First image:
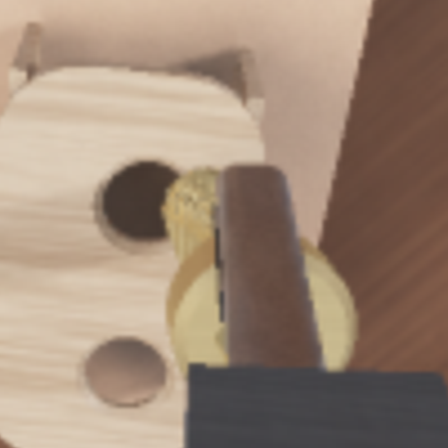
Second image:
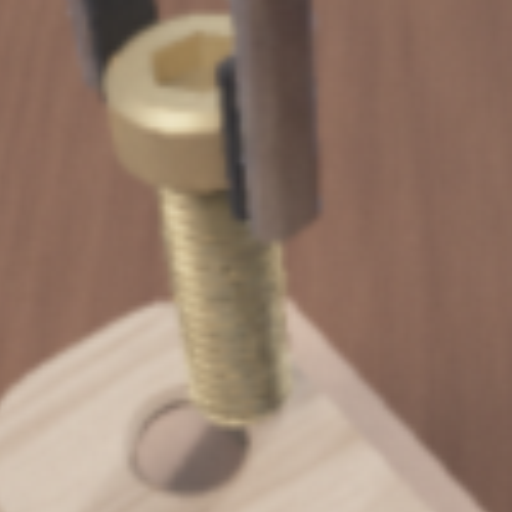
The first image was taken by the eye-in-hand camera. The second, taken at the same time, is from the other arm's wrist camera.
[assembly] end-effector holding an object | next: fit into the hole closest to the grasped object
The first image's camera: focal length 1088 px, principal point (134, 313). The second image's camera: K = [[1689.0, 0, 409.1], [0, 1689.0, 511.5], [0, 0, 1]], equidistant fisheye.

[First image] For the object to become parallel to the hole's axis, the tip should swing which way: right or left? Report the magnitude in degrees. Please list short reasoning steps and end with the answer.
Tip at (205, 207)
10 mm back along its center line: (213, 224)
If it were straight, that would be at (207, 231)
The difference has a component of 5.8 px right
At about 5.75 px/mm, that's 5.8 / 5.75 = 1.0 mm
Its tail end leans asin(1.0 / 10) = 6° that way, so its tip points left
Answer: 6 degrees right

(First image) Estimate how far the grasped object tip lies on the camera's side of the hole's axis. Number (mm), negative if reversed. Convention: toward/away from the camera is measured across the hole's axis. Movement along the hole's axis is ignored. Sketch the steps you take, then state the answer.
The first image: tip at (205, 207), hole at (147, 207)
The second image: tip at (241, 390), hole at (191, 439)
Let g be the gap along the axis, d the offset away from the first image's camera, and s the offset to the right in the first image
s ≈ 10.6 mm
In the first image it looks -0.3 mm out along the axis: 0.42 g + 0.91 d - 0.06 s = -0.3
In the second image it looks 5.9 mm out along the axis: 0.55 g - 0.69 d + 0.47 s = 5.9
Solving: g = 1.4 mm, d = -0.3 mm
Answer: 0.3

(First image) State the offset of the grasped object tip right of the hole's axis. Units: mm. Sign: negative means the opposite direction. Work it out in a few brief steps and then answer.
Tip at (205, 207), hole at (147, 207)
Gap along the axis ≈ 1.3 mm
Pushed straight in, it lands at (205, 204)
Its miss has a component of 57.9 px right
Scale that way ≈ 5.45 px/mm
Offset = 57.9 / 5.45 = 10.6 mm
Answer: 10.6

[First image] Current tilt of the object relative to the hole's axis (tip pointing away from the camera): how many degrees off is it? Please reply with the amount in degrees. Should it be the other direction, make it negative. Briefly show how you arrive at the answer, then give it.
Tip at (205, 207)
10 mm back along its center line: (213, 224)
If it were straight, that would be at (207, 231)
The difference has a component of 6.7 px toward the camera
At about 5.18 px/mm, that's 6.7 / 5.18 = 1.3 mm
Its tail end leans asin(1.3 / 10) = 7° that way, so its tip points away from the camera
Answer: 7
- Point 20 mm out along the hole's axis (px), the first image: (146, 257)
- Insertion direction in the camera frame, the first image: [0.02, -0.51, 0.86]
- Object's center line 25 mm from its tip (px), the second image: (225, 265)
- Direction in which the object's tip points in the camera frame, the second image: [0.01, 0.64, 0.77]
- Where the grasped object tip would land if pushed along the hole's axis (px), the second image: (241, 394)

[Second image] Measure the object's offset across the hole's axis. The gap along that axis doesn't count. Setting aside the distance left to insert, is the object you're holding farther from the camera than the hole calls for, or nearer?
Farther
